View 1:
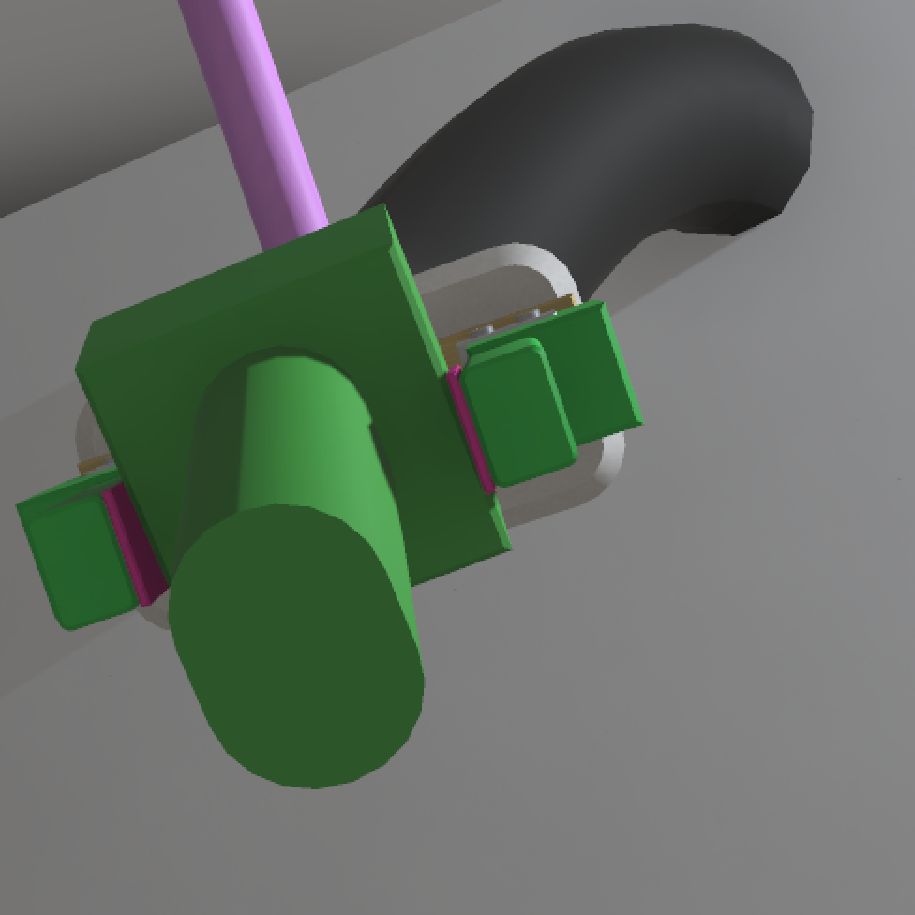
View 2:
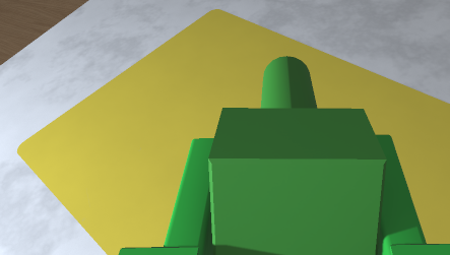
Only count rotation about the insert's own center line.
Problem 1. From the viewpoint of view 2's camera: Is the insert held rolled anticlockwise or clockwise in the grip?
clockwise

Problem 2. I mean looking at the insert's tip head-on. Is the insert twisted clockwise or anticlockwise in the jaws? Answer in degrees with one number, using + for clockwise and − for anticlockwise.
-2

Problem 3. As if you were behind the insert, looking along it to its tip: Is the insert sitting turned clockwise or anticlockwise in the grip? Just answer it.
clockwise

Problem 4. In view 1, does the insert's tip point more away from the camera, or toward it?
toward

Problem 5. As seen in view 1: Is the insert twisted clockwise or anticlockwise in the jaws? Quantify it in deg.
2° anticlockwise
